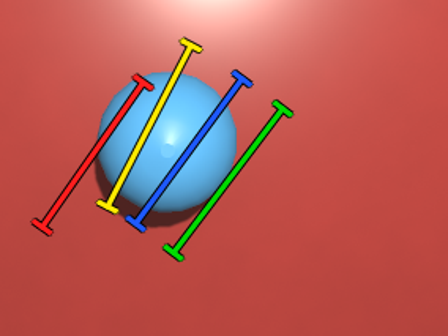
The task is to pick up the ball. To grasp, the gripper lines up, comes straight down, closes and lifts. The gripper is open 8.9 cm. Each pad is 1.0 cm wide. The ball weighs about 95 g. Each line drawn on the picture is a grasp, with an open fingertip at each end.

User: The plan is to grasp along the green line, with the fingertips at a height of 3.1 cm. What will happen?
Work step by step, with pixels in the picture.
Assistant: Open fingertips: (173, 252) and (282, 108)
Way in: clear.
The fingers overlap it by 1.6 cm from their tips.
They only catch its edge, so the first finger pushes it aside.
Answer: A finger catches its edge, and pushes it aside.
